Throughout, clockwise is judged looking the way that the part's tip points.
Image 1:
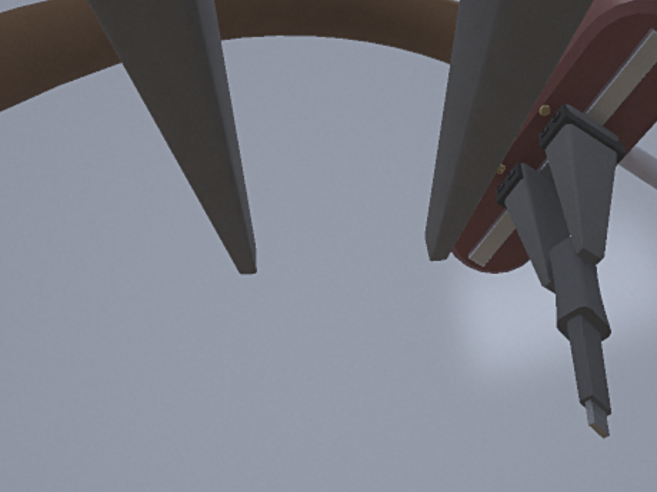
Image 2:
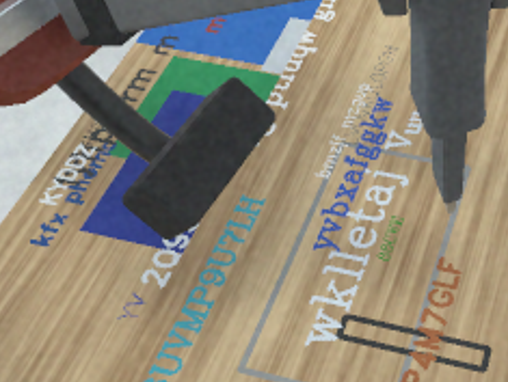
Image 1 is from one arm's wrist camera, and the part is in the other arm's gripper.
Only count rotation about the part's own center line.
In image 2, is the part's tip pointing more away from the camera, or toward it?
Away
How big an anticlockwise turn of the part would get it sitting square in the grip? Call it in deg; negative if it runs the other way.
-14
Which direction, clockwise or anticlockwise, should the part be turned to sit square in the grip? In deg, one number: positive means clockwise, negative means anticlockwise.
14
